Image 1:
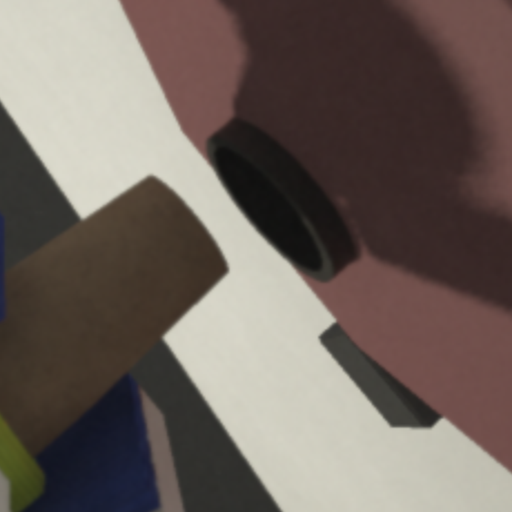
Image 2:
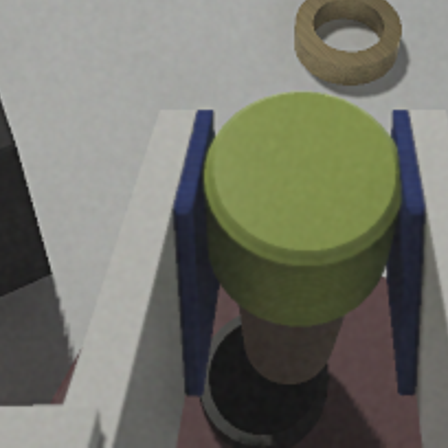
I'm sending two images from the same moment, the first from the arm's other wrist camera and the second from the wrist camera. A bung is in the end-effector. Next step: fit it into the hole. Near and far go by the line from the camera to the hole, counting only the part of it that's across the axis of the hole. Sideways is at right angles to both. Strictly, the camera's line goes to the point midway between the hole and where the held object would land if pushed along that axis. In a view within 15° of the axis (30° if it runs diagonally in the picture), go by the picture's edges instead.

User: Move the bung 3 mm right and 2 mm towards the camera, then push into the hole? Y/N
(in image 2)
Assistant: No. That move goes the wrong way. Move the bung 3 mm left and 2 mm towards the camera. Then push it straight in.

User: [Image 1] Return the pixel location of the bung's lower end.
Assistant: (187, 224)

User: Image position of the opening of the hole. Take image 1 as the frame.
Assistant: (266, 208)

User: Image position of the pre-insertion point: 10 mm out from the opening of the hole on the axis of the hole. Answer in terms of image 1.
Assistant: (188, 273)

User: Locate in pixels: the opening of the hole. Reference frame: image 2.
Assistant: (264, 374)

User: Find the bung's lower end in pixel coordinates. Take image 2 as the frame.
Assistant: (289, 336)

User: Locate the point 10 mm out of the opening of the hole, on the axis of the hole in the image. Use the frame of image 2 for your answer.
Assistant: (266, 341)

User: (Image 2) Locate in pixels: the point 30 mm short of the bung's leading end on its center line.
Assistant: (300, 214)

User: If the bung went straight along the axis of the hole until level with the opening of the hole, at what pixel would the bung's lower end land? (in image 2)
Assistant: (287, 359)

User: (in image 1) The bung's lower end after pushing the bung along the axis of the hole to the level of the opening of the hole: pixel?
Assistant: (241, 180)

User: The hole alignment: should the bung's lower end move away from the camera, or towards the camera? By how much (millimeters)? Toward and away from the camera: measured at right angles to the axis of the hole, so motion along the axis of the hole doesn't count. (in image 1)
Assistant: 0 mm
